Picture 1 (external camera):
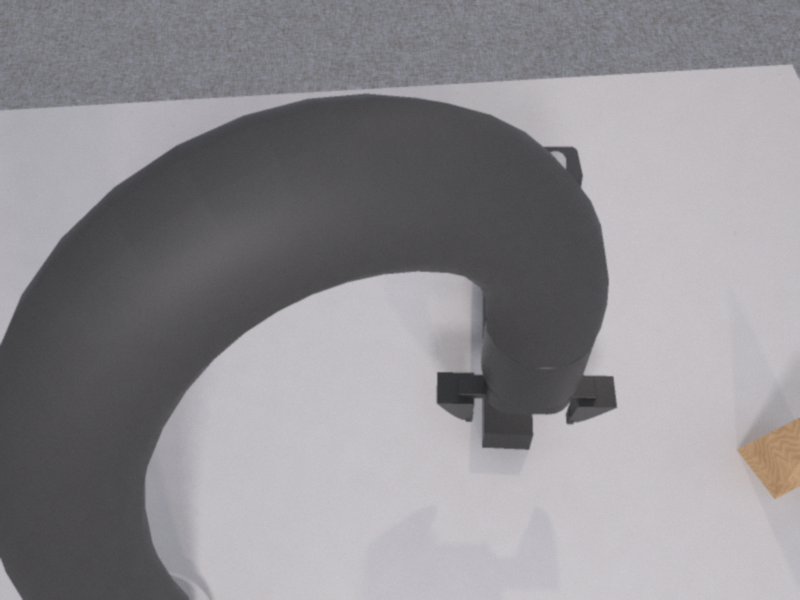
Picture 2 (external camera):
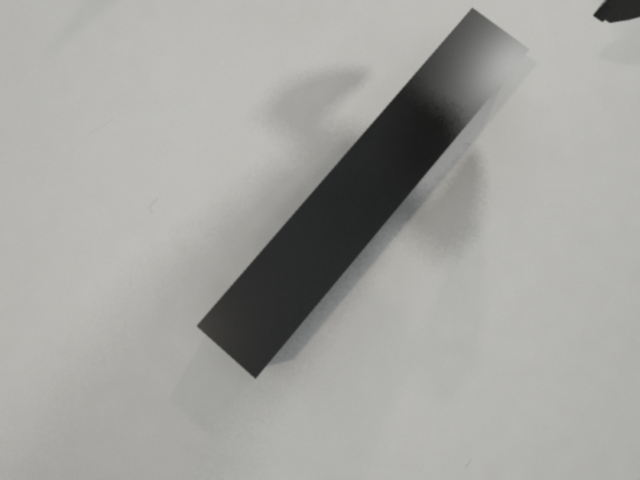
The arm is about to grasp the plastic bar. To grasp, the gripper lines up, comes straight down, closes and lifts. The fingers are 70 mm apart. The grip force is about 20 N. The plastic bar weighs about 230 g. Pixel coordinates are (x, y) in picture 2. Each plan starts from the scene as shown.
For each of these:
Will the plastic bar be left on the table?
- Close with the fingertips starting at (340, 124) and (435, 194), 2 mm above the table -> No
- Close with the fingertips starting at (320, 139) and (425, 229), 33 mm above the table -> Yes
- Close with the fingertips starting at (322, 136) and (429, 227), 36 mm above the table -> Yes
